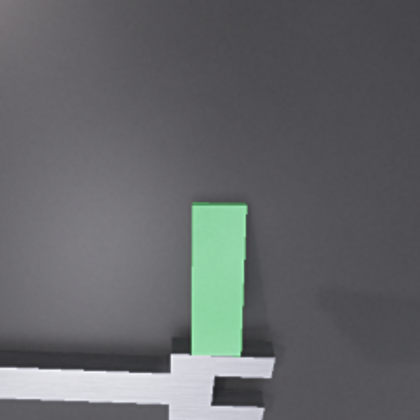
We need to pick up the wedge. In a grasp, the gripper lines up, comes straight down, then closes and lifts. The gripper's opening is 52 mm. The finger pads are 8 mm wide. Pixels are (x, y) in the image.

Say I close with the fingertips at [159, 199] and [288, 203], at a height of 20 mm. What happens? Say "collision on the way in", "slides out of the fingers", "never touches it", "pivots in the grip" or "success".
never touches it
